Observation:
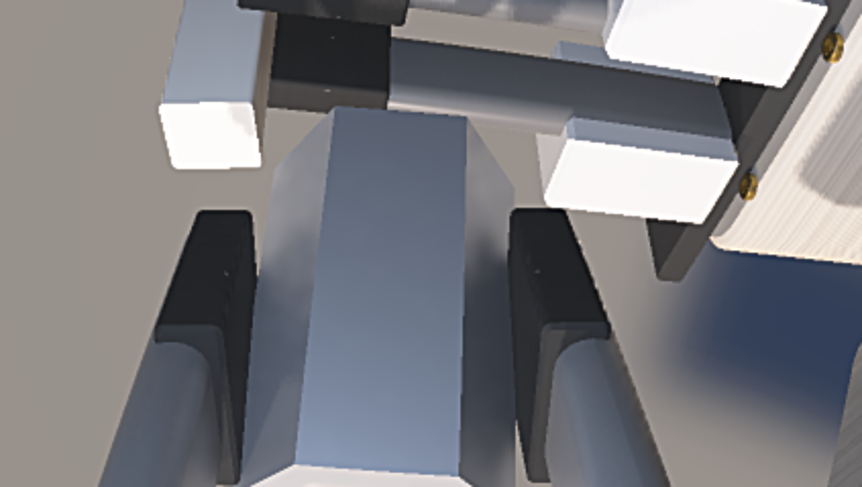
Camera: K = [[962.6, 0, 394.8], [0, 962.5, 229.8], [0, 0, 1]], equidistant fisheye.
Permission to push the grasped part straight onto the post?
No. Tilt the grasped part's tail end 3 degrees right and 6 degrees closer to the camera, pivoting on its leading end. Twist it 3 degrees counterclockwise, as seen from its tail end. Move the grasped part 24.1 mm left and 8.7 mm farther from the camera. Then guide it straight on.
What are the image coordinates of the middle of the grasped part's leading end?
(394, 175)
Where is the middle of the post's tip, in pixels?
(211, 136)
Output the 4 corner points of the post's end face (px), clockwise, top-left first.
(158, 104), (252, 102), (261, 167), (173, 168)
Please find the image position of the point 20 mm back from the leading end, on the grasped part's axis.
(384, 321)
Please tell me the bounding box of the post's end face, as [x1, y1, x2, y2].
[158, 102, 261, 168]
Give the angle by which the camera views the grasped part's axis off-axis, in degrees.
54
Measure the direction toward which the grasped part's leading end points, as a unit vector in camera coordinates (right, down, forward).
[0.06, -0.84, 0.54]
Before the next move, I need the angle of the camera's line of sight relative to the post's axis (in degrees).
47
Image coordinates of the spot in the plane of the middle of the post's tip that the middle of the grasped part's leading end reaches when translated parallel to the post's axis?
(393, 103)
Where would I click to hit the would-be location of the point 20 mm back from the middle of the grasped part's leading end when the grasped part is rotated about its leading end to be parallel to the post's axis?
(397, 312)
